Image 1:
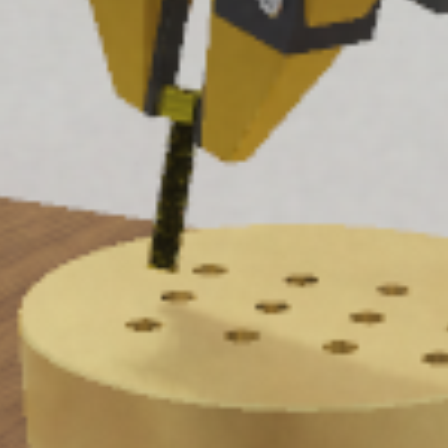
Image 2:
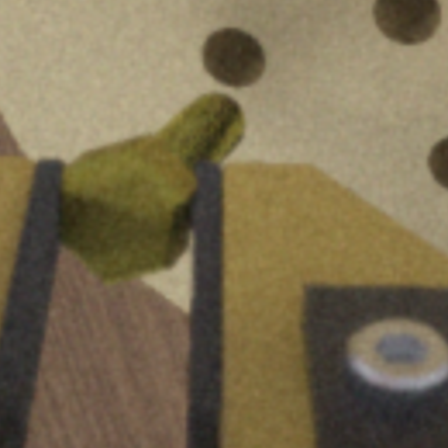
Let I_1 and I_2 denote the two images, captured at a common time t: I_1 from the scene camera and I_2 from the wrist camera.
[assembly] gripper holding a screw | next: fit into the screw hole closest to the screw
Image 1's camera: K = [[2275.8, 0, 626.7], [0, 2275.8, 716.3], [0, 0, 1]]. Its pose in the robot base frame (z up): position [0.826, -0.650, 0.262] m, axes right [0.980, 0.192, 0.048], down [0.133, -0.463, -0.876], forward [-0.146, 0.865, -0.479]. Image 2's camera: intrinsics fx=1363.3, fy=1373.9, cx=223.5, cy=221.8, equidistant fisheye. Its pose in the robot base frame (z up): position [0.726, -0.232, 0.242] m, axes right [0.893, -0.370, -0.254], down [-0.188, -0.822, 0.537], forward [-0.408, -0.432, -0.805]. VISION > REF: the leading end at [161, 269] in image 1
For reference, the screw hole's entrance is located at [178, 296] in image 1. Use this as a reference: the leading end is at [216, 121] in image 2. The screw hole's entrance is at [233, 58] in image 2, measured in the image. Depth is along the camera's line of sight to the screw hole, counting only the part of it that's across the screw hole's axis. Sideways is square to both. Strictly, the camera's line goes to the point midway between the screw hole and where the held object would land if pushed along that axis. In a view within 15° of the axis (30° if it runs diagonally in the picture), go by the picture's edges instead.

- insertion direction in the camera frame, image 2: [0.25, -0.54, 0.80]
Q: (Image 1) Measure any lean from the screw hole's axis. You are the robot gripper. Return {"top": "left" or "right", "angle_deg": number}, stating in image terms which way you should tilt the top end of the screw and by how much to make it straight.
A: {"top": "left", "angle_deg": 11.7}
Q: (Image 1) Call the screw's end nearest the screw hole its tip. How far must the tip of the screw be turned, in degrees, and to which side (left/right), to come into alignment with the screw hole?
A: 11.7 degrees, right
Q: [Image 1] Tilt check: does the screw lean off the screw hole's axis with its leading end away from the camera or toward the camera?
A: toward
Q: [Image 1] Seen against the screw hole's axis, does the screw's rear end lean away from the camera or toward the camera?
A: away
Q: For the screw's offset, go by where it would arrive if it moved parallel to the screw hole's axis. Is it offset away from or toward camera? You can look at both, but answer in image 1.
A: Toward
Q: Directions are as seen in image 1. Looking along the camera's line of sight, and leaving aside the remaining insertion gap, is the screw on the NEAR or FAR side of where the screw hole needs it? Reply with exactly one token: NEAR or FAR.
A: NEAR
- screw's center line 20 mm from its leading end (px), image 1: [179, 156]
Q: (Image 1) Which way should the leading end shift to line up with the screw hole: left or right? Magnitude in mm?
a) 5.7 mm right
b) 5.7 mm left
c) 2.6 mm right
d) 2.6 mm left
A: c
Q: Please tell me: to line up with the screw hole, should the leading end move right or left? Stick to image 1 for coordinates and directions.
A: right
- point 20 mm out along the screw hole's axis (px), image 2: [174, 163]
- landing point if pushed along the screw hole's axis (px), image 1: [163, 301]
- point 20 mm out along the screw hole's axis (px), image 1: [173, 187]
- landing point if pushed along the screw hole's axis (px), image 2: [232, 92]
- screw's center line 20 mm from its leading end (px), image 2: [158, 178]
